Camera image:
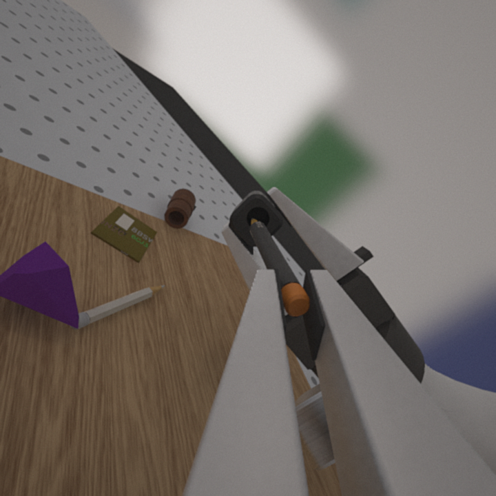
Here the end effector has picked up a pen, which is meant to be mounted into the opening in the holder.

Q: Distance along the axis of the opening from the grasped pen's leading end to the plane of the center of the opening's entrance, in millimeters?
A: Can't tell exactly from nearly end-on: roughly 0 to 10 mm. A look from the side would help.
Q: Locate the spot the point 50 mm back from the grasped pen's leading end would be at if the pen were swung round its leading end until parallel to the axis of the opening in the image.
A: (251, 235)
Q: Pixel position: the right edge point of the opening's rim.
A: (269, 218)
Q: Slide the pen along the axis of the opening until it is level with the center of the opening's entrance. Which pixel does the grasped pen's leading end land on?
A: (252, 218)
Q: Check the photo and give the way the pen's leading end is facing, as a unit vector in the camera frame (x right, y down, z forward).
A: [-0.16, -0.42, 0.89]
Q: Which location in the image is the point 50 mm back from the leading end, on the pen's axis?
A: (271, 254)
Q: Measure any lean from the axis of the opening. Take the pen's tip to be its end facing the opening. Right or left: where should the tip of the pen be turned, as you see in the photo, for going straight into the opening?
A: right
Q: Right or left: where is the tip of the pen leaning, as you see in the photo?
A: left
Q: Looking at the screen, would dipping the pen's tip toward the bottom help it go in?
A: Yes
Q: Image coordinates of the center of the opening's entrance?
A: (258, 218)
